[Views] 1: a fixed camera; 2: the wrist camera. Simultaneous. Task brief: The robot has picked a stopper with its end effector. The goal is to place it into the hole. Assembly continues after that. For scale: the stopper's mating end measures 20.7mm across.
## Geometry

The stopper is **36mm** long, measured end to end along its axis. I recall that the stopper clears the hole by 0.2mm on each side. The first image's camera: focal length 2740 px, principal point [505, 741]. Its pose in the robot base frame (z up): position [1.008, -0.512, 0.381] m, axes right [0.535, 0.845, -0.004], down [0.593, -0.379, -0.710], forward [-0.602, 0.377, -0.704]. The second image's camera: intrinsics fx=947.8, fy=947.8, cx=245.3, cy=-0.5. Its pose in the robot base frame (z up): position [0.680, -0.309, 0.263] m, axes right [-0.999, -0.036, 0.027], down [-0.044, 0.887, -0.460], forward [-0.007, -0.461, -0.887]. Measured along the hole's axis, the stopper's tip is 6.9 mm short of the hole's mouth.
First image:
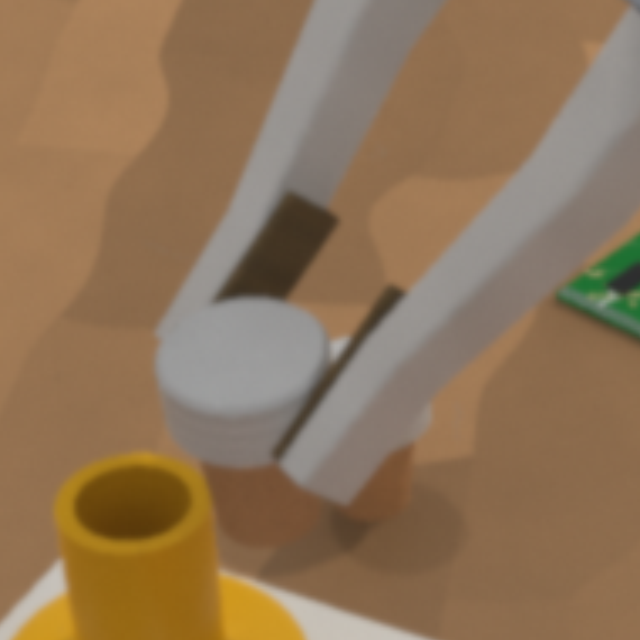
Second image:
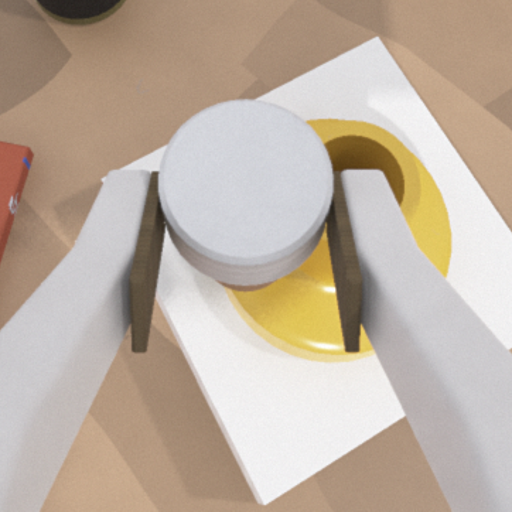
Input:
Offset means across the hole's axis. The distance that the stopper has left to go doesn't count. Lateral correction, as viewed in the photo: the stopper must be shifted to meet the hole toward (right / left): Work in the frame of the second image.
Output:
Right

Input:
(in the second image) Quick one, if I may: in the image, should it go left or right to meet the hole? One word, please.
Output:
right

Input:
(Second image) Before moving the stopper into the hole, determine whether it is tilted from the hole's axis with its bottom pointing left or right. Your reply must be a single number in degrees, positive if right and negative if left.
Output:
3

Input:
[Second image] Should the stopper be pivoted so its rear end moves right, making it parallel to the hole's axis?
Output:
yes

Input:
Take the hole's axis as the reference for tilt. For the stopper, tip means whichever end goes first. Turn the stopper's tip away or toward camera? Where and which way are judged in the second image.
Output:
away

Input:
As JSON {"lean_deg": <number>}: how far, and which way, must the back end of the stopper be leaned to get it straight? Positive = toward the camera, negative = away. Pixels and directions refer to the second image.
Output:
{"lean_deg": 4}

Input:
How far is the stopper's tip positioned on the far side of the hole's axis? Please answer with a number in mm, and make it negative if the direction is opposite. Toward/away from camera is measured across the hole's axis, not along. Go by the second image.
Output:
-21.4

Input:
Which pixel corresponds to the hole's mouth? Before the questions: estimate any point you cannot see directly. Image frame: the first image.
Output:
[132, 502]

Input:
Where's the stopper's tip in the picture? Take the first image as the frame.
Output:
[269, 511]

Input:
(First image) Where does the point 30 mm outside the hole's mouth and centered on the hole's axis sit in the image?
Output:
[115, 366]

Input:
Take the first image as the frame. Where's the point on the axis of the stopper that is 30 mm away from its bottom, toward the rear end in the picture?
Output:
[247, 380]

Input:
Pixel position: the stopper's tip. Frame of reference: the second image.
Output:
[245, 245]

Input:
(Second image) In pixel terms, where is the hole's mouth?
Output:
[354, 182]

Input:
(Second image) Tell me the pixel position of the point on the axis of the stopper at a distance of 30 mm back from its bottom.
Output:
[245, 190]

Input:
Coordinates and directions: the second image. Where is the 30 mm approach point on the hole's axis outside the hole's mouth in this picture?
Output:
[376, 135]

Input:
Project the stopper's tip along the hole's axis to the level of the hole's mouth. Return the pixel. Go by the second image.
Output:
[244, 253]

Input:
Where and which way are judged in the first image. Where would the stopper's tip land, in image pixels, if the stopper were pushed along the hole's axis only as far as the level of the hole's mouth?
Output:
[271, 541]
